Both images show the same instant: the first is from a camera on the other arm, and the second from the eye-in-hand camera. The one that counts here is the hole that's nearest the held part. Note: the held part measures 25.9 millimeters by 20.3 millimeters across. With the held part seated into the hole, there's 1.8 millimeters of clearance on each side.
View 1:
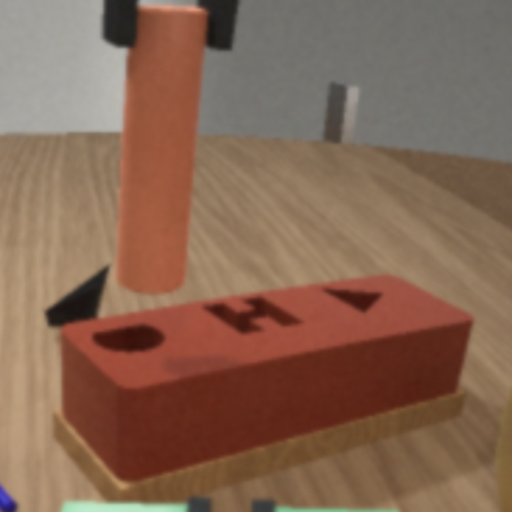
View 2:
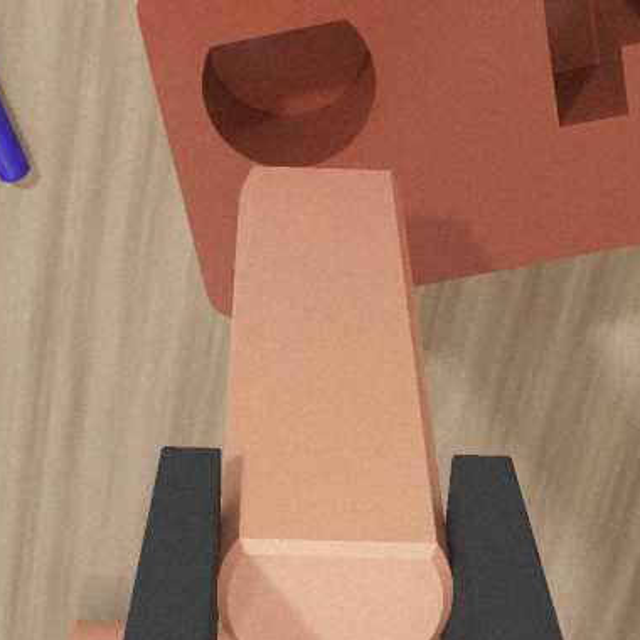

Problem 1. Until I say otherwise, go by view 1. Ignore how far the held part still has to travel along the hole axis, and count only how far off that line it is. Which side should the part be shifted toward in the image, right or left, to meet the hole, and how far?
Left, 7.8 mm
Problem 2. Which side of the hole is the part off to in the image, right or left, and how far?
Right, 7.8 mm
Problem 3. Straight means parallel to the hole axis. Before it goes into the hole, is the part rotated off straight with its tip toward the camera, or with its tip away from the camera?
It's rotated with its tip away from the camera.
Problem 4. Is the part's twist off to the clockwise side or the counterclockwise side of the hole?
clockwise
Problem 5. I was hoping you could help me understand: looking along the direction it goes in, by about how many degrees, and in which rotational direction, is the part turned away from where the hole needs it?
14° clockwise
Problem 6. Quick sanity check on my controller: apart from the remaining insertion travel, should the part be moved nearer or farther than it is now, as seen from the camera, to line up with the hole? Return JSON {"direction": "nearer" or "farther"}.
{"direction": "farther"}
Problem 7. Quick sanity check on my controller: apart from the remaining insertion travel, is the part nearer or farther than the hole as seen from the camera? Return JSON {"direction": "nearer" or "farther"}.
{"direction": "nearer"}
